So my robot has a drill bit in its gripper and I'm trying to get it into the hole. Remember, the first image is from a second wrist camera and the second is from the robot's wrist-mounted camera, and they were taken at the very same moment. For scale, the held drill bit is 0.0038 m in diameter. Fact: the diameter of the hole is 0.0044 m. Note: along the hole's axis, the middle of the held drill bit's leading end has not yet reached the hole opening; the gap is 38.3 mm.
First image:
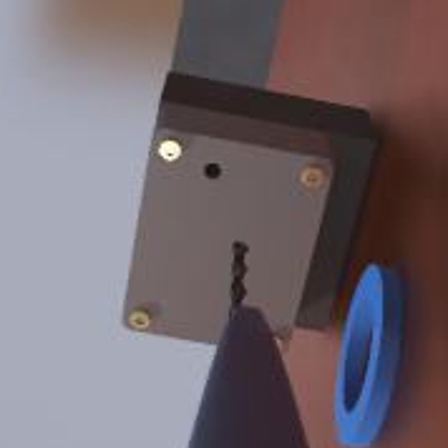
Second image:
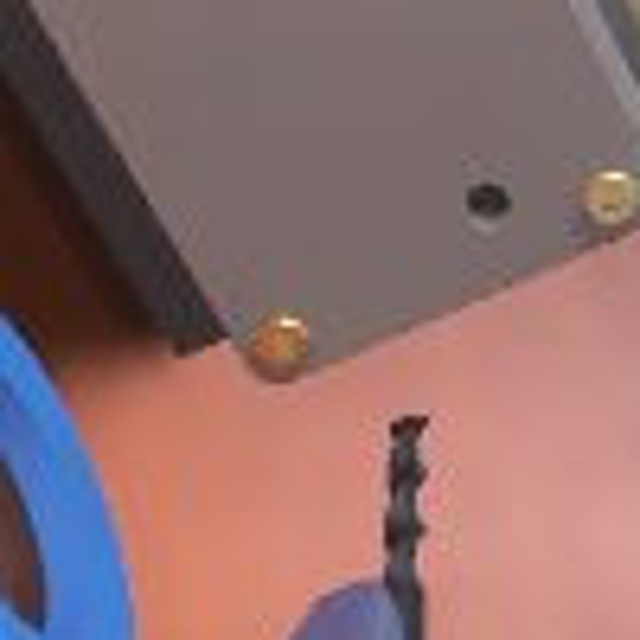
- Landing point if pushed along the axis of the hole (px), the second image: (413,237)
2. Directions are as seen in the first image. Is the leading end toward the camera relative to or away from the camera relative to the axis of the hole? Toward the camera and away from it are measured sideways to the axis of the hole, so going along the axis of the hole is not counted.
Away
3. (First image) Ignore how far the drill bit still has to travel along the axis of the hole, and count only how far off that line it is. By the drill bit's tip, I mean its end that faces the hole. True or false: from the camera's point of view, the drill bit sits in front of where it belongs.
False
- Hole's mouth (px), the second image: (487,205)
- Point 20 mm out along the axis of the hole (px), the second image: (491,295)
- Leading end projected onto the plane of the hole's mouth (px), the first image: (244,177)
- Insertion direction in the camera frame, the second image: [-0.01, -0.42, 0.91]
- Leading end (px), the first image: (241,245)
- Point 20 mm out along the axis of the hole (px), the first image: (208,203)
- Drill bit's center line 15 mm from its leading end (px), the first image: (239,279)
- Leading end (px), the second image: (409,424)
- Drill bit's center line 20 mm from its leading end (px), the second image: (404,540)
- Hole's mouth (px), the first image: (212,171)
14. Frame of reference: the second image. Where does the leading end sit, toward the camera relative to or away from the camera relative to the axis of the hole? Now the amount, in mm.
3.6 mm away
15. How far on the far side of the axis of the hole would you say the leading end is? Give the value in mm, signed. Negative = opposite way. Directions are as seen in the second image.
3.6
